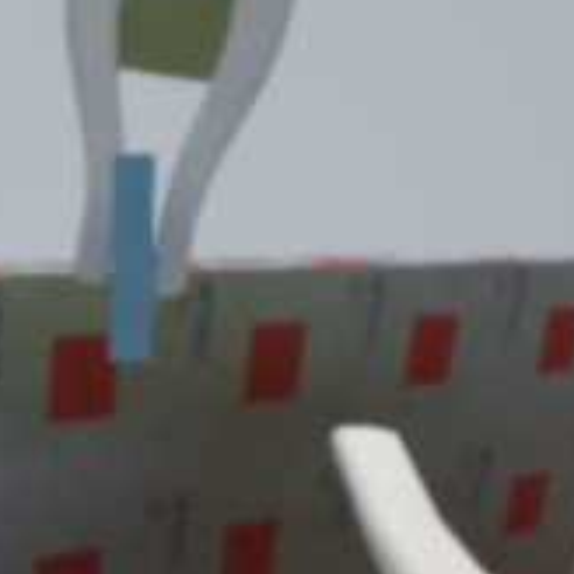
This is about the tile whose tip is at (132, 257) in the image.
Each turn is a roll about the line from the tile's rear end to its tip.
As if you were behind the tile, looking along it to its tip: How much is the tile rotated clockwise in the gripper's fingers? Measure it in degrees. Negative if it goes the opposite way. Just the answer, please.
+9
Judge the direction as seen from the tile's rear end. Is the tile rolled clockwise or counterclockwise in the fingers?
clockwise
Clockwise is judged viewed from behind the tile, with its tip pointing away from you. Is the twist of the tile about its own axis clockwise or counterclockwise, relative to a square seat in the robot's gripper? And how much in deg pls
clockwise, 9°
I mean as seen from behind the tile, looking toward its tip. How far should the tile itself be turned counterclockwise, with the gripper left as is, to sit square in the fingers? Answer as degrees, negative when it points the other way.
+9
